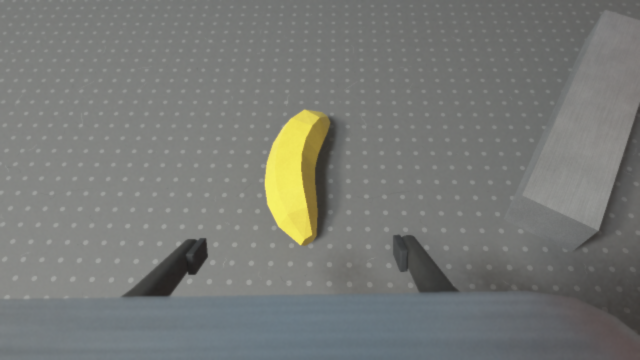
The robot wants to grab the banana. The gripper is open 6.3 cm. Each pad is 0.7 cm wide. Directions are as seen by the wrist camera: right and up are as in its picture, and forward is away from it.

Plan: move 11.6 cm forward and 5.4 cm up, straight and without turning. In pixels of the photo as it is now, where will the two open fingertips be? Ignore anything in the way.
(258, 129) and (360, 127)

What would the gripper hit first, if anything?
Nothing

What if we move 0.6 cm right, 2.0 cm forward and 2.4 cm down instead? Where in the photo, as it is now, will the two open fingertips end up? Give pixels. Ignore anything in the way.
(235, 300) and (397, 297)

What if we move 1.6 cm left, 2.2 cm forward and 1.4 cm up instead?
(181, 202) and (341, 199)

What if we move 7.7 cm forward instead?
(247, 223) and (366, 221)

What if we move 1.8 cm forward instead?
(220, 239) and (384, 237)

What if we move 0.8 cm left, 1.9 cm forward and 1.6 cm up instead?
(199, 197) and (362, 194)

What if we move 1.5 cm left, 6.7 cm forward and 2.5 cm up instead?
(214, 175) and (339, 173)
